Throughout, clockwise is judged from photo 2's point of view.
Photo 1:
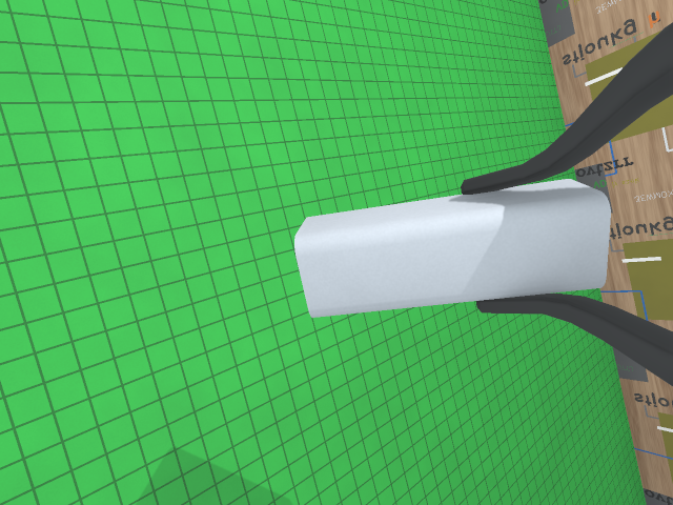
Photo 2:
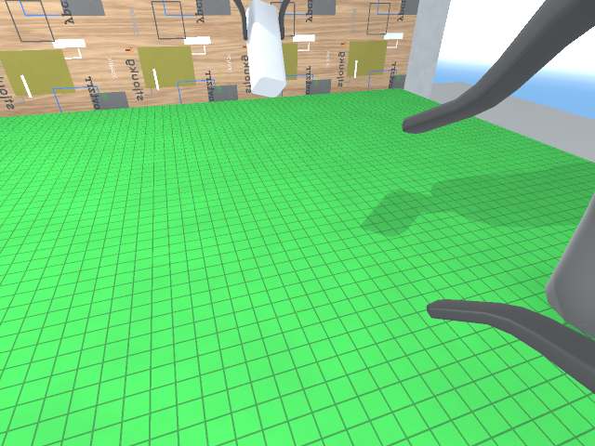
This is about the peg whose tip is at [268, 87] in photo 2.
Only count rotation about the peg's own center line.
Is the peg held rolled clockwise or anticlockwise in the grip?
clockwise
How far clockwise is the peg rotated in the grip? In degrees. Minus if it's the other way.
22
